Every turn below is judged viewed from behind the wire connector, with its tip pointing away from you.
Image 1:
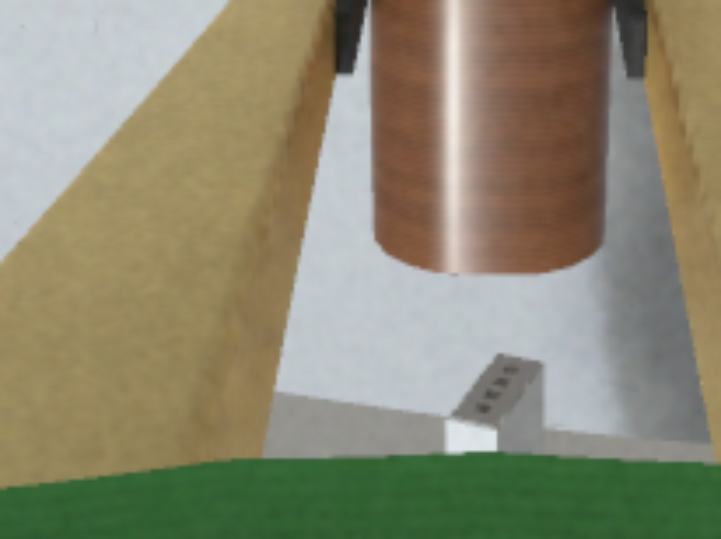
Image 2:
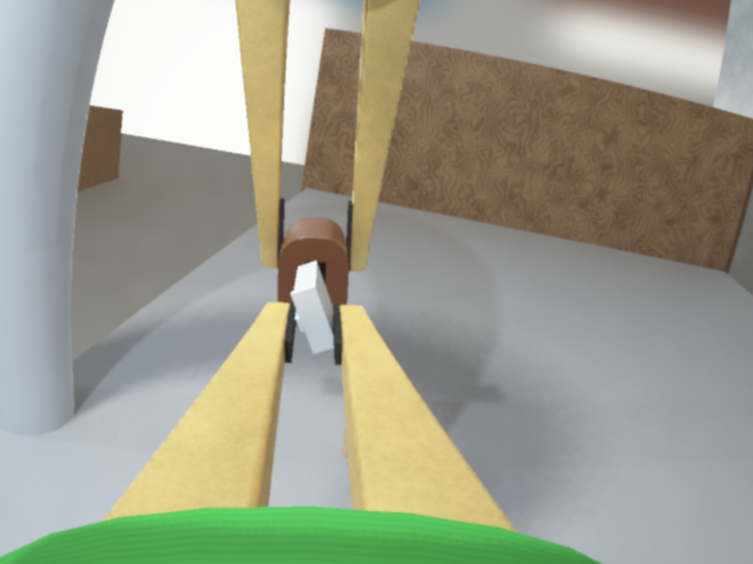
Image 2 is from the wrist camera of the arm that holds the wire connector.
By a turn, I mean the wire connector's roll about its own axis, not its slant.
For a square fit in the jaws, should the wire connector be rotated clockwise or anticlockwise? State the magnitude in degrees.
21° clockwise
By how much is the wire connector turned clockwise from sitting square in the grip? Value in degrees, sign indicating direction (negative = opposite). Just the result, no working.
-21
